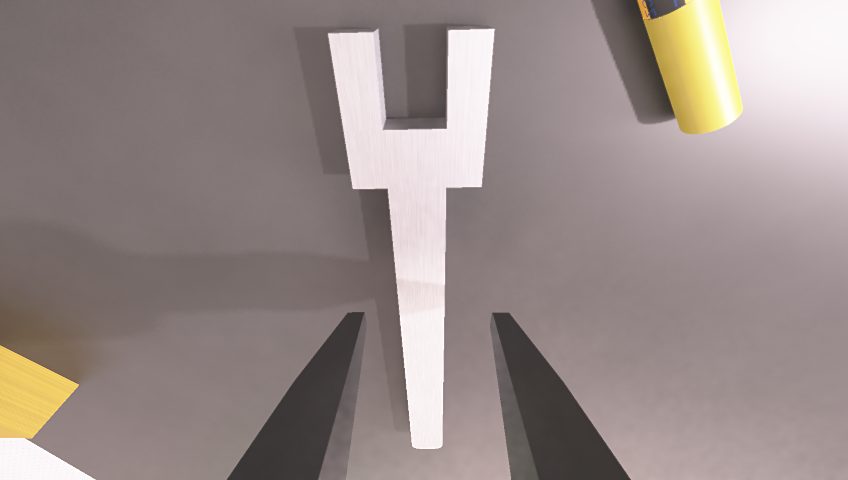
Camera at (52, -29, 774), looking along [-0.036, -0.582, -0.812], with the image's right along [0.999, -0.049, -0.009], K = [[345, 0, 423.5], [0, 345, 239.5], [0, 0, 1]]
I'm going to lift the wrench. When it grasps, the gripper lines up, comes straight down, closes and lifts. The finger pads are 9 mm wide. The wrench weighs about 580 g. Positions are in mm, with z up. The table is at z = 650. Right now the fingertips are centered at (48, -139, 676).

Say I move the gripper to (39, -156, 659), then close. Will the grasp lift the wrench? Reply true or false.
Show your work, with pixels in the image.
Open fingertips: (359, 315) and (465, 315)
Their height above the table: 9 mm
Way in: clear.
The fingers overlap it by 3 mm from their tips.
Width at the pads: 20 mm
Once gripped, the pads press on it head-on.
Weight: about 580 g
Center of mass: (422, 304), 5 mm horizontally from the middle of where it's gripped
The pads can hold that.
Answer: true

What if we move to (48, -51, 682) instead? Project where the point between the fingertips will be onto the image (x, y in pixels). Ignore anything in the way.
(413, 101)

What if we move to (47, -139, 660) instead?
(426, 291)

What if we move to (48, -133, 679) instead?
(427, 312)
